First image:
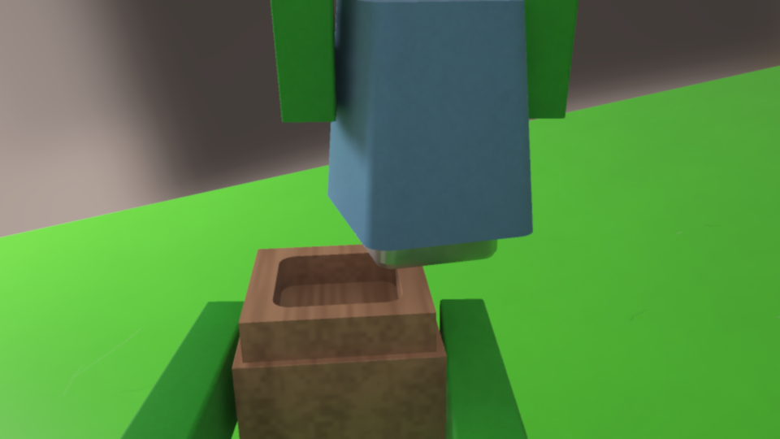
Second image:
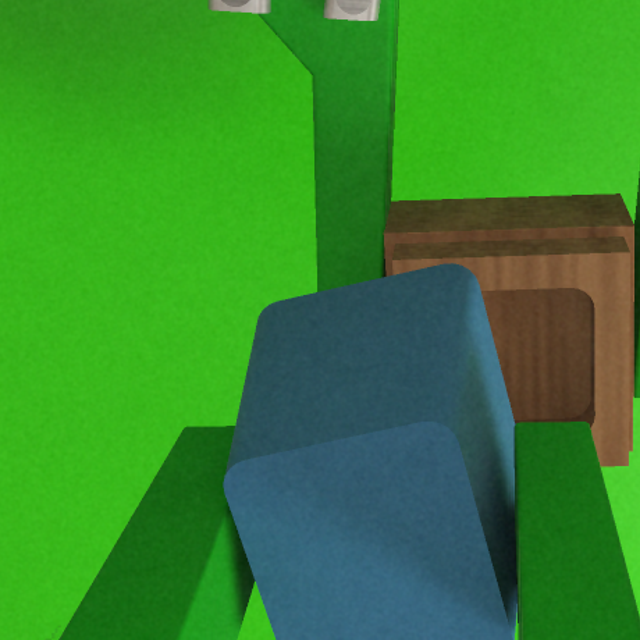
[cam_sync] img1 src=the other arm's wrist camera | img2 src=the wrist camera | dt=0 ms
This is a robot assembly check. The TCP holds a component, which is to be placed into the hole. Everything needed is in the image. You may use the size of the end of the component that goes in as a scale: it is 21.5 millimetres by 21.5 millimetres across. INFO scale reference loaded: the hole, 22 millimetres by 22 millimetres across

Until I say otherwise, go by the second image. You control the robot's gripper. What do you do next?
Turn the component 11.7° clockwise, as seen from its tail end. Move the component 15.2 mm to the right and 0.8 mm toward the viewer. Then guide it straight in.
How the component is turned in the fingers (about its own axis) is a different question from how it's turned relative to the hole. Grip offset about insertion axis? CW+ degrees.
-12.7°
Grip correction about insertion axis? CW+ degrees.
+12.7°
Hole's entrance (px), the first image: (337, 277)
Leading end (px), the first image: (421, 243)
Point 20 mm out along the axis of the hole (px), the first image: (332, 169)
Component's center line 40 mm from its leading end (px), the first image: (423, 10)
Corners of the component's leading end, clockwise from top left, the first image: (352, 231), (455, 221), (498, 257), (381, 270)
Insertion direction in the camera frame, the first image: [0.02, 0.94, 0.33]
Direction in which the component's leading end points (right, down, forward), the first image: [0.00, 0.95, 0.31]
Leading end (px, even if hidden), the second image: (399, 387)
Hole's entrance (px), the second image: (514, 366)
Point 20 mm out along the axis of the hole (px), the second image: (520, 431)
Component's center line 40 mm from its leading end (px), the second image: (373, 558)
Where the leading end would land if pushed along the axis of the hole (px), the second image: (402, 370)
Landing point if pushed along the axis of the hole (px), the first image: (422, 273)
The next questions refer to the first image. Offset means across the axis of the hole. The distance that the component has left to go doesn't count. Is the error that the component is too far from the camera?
Yes
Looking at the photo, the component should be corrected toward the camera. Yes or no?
Yes
